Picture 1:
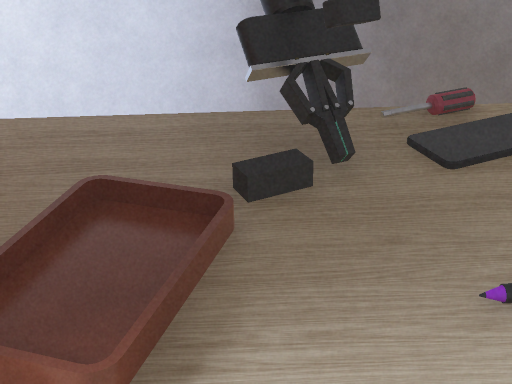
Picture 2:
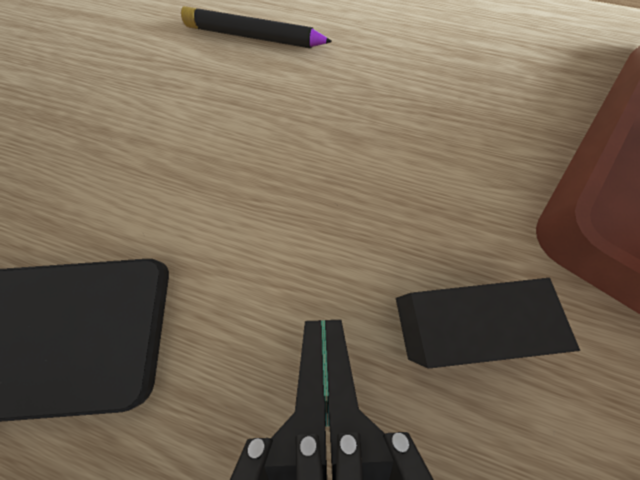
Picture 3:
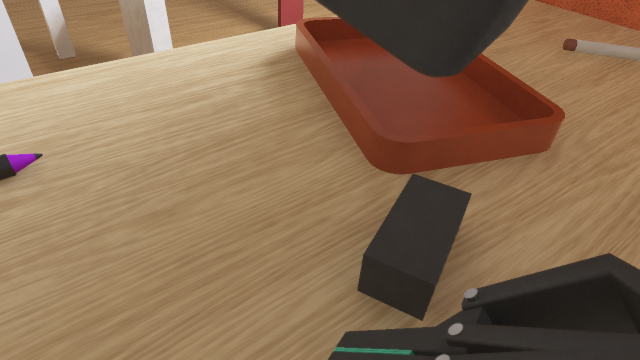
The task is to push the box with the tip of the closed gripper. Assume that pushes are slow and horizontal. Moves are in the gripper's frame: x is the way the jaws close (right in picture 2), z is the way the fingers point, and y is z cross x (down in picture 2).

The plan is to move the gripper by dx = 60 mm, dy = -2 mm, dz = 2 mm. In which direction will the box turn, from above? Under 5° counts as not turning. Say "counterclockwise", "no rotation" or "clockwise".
no rotation

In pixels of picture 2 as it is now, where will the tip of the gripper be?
(443, 323)

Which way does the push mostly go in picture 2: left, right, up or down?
right

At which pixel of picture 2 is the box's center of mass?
(475, 320)

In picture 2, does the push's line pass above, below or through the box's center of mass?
Through it
